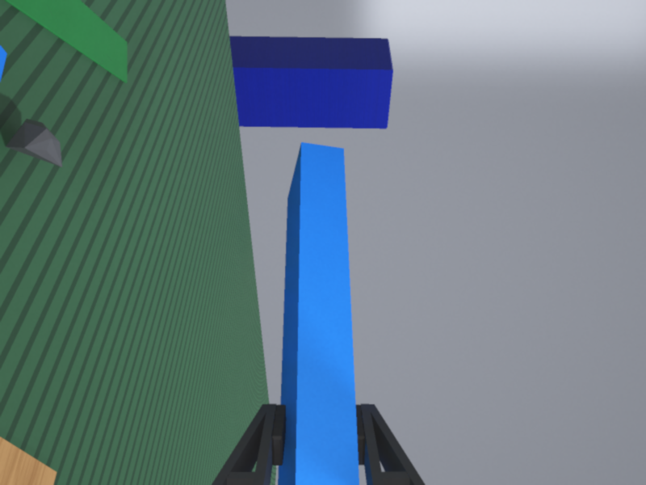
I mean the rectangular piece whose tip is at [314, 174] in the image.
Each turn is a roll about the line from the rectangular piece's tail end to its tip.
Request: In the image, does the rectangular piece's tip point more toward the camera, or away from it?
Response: Away
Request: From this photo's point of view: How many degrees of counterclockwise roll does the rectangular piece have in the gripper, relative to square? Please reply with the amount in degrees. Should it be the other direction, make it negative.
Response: -12
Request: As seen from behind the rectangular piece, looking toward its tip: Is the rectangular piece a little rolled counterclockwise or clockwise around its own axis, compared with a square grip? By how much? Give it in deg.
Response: 12 degrees clockwise
